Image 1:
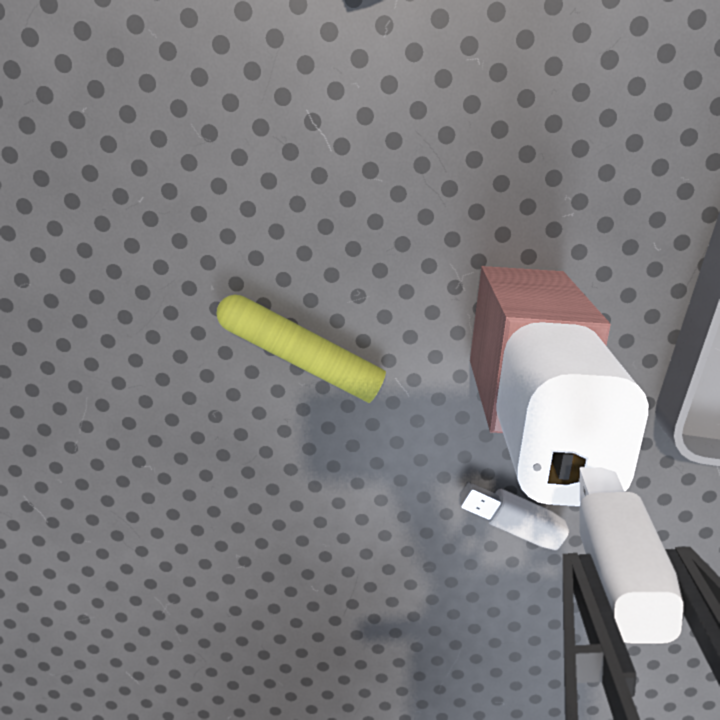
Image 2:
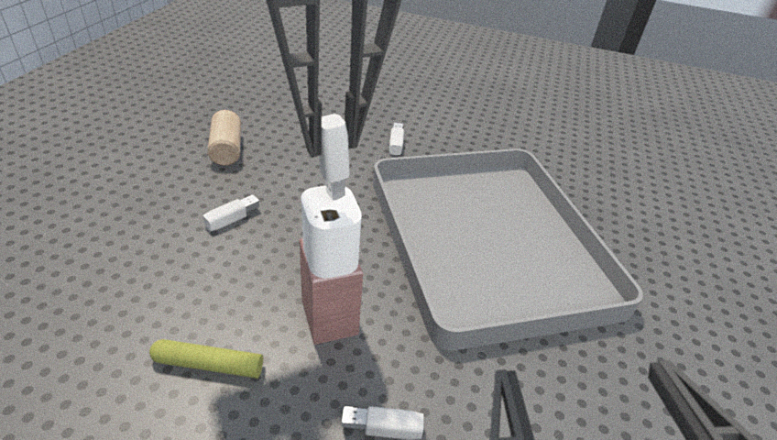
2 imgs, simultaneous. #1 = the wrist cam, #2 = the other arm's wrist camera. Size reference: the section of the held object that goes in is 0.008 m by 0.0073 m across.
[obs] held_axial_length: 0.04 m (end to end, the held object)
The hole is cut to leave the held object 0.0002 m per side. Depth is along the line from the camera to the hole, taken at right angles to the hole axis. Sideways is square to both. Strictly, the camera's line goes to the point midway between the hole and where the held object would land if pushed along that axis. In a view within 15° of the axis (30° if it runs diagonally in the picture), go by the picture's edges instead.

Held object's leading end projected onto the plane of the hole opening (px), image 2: [336, 210]
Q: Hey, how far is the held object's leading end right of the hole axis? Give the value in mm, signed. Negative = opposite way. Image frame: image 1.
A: 4.5
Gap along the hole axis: 9.7 mm
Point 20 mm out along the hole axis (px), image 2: [330, 181]
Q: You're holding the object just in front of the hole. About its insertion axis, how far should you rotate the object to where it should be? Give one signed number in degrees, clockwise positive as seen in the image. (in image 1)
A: +9°
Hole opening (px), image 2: [330, 215]
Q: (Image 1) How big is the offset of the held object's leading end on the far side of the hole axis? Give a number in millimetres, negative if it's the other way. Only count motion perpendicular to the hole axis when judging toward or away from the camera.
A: -0.4
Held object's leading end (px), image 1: [597, 483]
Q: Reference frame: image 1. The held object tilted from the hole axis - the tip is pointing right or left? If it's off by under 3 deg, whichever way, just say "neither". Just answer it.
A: Right
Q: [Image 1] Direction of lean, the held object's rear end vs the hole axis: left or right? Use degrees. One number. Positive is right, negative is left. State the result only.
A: -4
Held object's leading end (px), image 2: [336, 194]
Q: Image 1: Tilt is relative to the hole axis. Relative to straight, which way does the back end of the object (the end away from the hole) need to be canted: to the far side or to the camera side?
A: Far side
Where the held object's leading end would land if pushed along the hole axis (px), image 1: [585, 459]
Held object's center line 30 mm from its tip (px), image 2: [332, 140]
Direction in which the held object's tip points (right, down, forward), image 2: [-0.01, 0.74, 0.68]
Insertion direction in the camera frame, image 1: [0.04, -0.38, 0.93]
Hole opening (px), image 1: [566, 468]
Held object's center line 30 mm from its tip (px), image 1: [632, 577]
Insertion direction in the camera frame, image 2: [-0.08, 0.75, 0.66]
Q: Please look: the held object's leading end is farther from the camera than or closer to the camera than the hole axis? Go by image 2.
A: Farther
